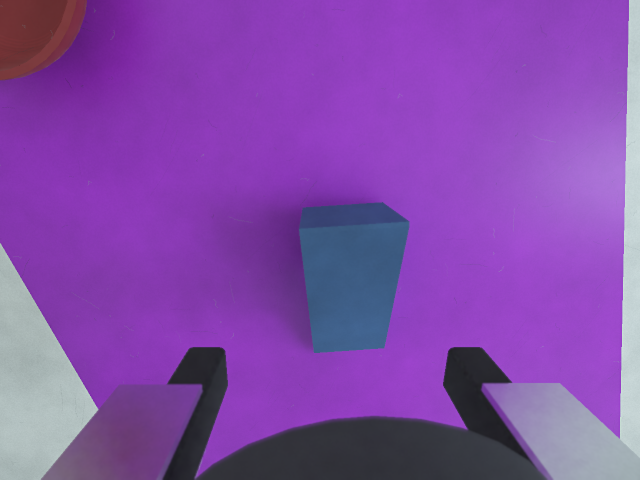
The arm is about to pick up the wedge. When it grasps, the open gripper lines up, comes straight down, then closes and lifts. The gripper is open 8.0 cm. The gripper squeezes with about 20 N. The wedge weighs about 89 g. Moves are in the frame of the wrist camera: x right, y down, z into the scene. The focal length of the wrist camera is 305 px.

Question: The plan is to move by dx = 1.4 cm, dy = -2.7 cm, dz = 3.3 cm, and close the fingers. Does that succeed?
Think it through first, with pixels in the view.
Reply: Open fingertips: (279, 280) and (445, 281)
Their height above the table: 2.9 cm
Way in: clear.
The fingers overlap it by 0.9 cm from their tips.
Width at the pads: 4.3 cm
Once gripped, the pads press on it head-on.
Weight: about 89 g
Center of mass: (348, 270), 0.1 cm horizontally from the middle of where it's gripped
The pads can hold that.
Answer: Yes.
